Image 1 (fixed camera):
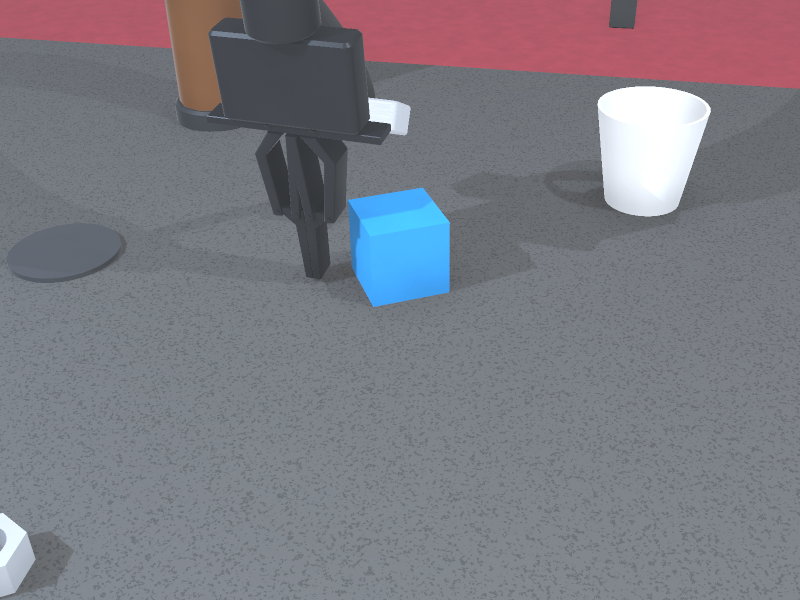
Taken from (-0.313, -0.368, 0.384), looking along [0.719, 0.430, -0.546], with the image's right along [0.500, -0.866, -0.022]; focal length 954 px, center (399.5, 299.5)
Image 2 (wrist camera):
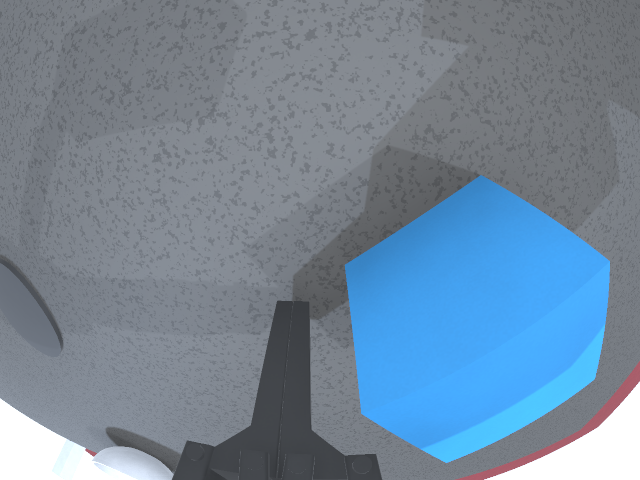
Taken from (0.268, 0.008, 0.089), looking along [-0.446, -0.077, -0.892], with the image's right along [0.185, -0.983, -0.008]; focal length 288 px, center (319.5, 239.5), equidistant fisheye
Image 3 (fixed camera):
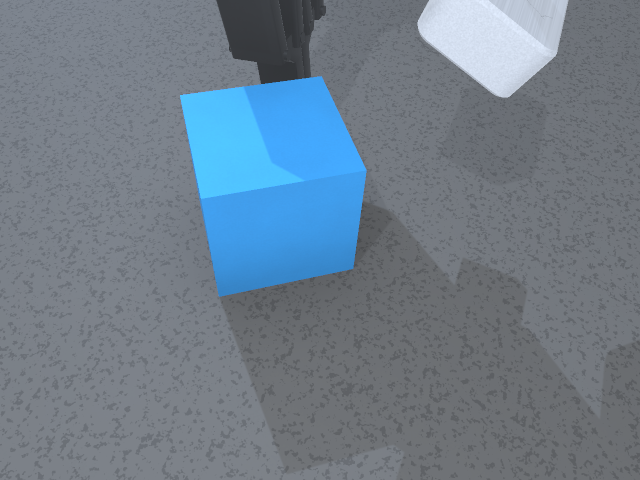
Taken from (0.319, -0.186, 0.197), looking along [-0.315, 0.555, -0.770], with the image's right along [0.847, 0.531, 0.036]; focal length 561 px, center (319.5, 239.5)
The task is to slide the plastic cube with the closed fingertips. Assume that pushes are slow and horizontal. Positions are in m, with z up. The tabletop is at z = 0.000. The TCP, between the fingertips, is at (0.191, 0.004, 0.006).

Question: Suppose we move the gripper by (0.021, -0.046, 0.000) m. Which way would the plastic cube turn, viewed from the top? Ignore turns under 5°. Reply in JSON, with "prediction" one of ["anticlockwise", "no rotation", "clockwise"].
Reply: {"prediction": "no rotation"}

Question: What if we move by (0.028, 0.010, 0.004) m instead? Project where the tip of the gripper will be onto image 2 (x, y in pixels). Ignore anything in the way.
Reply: (273, 259)

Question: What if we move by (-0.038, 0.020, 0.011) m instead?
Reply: (237, 386)

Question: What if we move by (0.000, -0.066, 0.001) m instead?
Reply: (447, 337)

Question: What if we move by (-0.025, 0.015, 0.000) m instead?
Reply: (253, 353)
